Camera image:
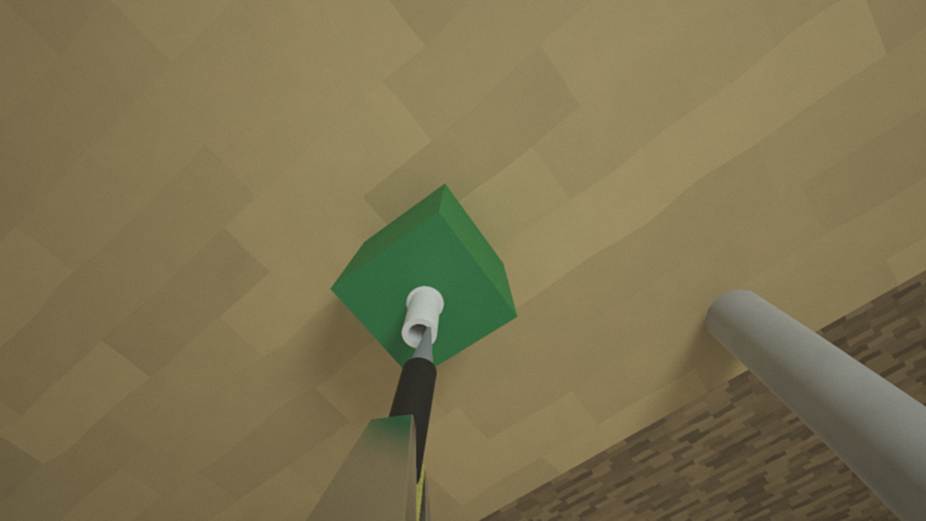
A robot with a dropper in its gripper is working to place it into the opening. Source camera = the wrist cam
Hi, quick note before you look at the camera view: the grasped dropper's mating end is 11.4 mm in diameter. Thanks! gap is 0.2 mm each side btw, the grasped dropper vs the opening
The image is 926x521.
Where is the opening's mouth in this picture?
(419, 333)
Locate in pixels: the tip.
(429, 328)
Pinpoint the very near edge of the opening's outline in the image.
(421, 323)
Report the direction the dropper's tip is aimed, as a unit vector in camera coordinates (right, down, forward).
[0.04, -0.39, 0.92]
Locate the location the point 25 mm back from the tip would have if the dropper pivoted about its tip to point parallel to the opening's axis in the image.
(424, 356)
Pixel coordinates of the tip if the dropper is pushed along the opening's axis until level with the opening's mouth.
(430, 321)
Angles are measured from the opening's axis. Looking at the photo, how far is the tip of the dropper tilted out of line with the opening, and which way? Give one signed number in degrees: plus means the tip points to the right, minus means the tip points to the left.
2°
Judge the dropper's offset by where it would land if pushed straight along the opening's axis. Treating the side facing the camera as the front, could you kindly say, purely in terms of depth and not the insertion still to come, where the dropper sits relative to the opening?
In front of it
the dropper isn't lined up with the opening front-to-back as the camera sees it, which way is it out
forward, toward the camera
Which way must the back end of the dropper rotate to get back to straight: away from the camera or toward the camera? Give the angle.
Toward the camera, 2°
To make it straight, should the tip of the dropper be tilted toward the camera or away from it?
The tip should be tilted 2° away from the camera.
